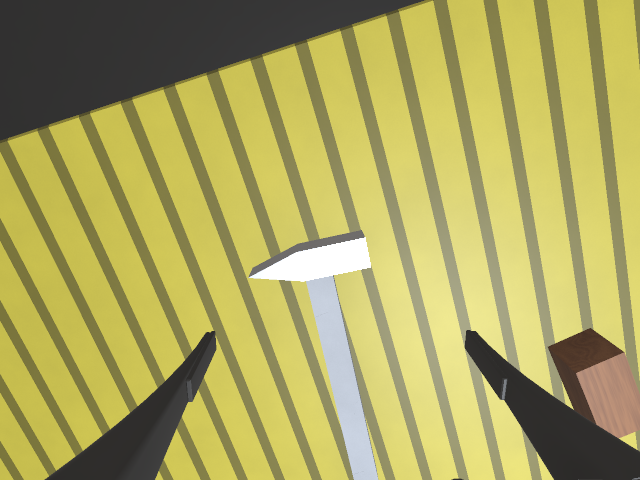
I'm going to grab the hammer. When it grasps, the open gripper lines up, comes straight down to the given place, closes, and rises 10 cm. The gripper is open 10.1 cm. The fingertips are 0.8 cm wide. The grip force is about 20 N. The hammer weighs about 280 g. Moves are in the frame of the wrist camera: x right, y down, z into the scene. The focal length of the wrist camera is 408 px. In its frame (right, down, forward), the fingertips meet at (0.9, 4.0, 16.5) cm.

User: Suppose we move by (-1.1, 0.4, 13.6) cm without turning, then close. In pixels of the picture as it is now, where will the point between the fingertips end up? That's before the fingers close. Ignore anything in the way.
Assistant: (316, 300)

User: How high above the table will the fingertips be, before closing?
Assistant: 1.0 cm

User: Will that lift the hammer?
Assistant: Yes.

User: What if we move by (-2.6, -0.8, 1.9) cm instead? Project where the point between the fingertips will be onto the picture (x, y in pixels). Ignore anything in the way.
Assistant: (281, 310)

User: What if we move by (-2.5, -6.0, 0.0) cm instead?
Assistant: (280, 191)

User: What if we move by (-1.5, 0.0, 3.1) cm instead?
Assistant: (305, 323)

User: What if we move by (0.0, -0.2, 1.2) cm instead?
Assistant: (339, 327)
